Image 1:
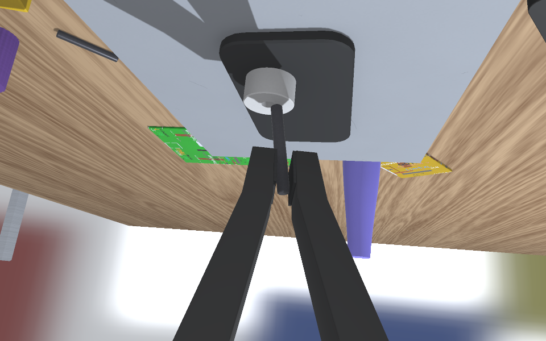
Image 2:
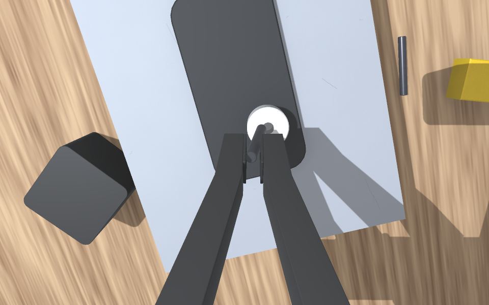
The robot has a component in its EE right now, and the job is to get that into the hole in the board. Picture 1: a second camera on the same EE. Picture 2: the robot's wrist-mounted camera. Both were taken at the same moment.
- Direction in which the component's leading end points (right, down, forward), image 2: [0.16, -0.37, 0.92]
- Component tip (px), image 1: [276, 106]
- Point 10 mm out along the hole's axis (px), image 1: [266, 129]
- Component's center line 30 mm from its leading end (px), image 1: [282, 180]
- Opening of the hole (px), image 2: [268, 128]
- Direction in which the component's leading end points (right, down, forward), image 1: [-0.07, -0.92, 0.39]
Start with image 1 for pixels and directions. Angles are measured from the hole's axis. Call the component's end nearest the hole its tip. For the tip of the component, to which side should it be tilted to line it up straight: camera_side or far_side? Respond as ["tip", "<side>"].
["tip", "camera_side"]
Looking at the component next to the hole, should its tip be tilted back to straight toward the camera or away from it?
Its tip should be tilted back toward the camera.
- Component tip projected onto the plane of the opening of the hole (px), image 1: [276, 105]
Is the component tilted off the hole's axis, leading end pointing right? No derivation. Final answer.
No
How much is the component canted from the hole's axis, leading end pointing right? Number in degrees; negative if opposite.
-8.7
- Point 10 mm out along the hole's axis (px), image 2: [269, 132]
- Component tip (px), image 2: [261, 128]
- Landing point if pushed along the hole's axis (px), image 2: [261, 128]
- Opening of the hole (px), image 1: [268, 104]
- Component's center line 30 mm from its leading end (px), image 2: [252, 153]
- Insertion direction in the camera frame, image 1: [0.09, -0.96, 0.27]
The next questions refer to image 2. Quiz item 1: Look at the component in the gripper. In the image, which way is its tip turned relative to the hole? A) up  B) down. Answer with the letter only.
A
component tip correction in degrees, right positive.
-8.3
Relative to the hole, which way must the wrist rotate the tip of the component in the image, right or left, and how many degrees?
Left, 8.3 degrees
